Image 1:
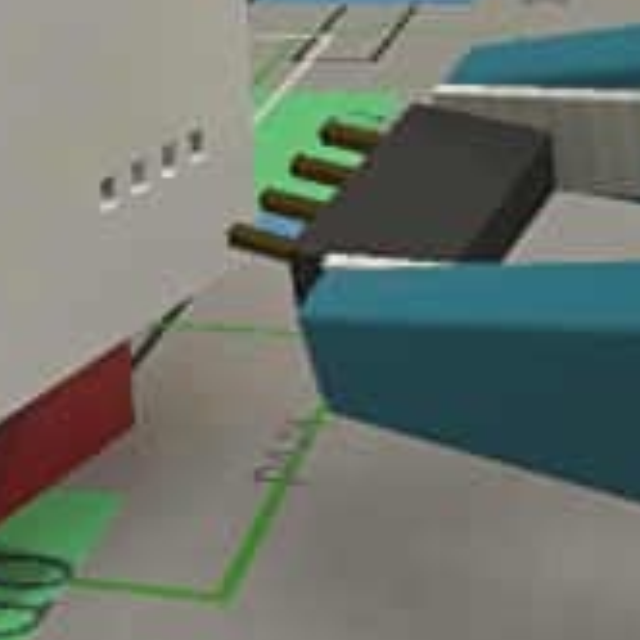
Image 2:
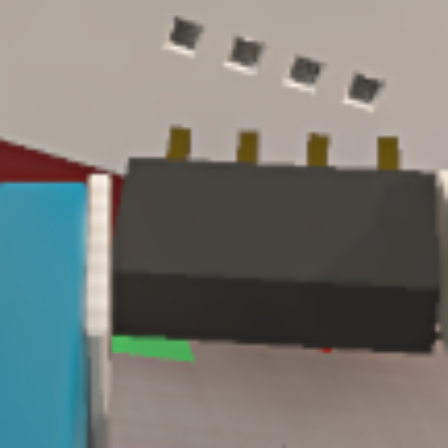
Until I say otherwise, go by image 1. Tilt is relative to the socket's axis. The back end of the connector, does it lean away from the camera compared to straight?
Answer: No

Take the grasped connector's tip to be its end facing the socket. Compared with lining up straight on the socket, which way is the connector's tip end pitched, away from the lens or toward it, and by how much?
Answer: Away from the lens, 2°

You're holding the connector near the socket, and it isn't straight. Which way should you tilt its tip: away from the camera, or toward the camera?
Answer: toward

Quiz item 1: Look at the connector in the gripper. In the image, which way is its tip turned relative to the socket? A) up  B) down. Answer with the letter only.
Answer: A

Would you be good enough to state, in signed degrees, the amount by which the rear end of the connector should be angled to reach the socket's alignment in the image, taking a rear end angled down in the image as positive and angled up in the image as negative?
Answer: -7°

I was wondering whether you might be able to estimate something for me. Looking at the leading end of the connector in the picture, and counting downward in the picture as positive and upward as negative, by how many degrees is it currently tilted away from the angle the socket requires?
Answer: -7°

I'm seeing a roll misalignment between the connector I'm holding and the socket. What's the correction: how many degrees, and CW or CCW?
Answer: 20° CW

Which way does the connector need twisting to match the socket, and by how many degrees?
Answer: Clockwise, 20°

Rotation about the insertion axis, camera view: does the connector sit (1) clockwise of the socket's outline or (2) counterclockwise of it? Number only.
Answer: 2
